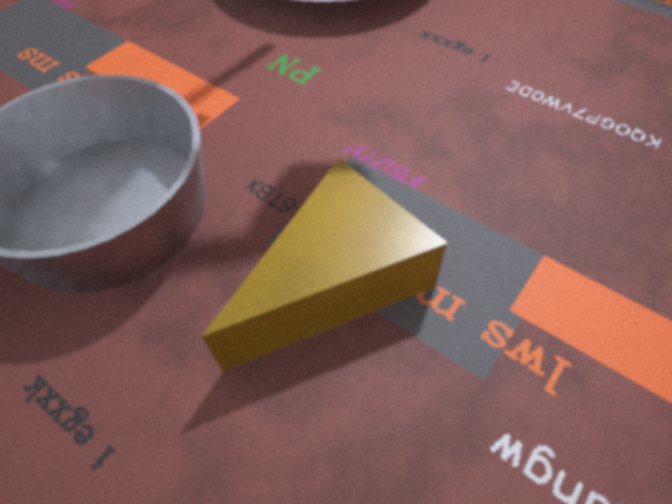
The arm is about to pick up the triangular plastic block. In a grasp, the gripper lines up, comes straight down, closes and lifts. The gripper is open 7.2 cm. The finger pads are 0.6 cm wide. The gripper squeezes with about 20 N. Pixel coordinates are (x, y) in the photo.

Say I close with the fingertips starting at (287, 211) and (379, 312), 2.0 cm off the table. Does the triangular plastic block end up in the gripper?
Yes
